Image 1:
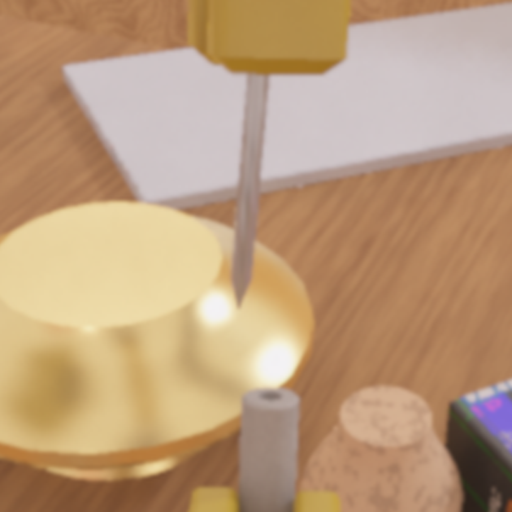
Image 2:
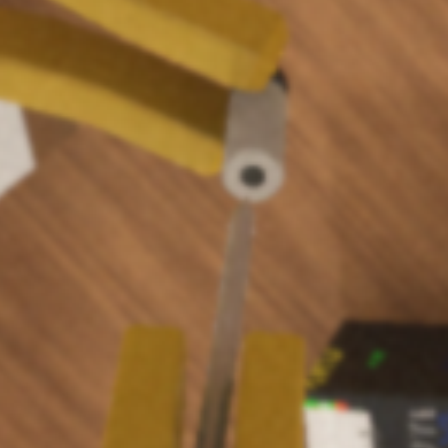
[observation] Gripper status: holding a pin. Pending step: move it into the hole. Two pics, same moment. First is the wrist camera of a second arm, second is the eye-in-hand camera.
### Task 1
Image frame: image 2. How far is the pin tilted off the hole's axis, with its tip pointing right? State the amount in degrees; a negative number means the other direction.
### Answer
2
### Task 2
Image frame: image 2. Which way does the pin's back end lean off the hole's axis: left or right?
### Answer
left
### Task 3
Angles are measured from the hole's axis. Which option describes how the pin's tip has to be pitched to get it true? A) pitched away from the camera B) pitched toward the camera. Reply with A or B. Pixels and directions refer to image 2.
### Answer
A
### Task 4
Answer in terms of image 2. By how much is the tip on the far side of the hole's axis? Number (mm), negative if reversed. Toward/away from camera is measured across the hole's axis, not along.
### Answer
-4.6
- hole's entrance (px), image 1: (270, 395)
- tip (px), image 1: (238, 309)
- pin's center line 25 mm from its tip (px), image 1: (255, 105)
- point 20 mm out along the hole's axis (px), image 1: (275, 242)
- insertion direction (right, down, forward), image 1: [-0.05, 0.96, 0.26]
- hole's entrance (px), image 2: (252, 176)
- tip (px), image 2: (246, 197)
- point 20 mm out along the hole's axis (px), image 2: (243, 275)
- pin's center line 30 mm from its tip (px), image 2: (219, 382)
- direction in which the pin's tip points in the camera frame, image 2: [0.03, -0.48, 0.88]
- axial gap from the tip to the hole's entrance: 11.8 mm
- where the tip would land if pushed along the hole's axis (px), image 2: (251, 142)
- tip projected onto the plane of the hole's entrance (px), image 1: (235, 399)
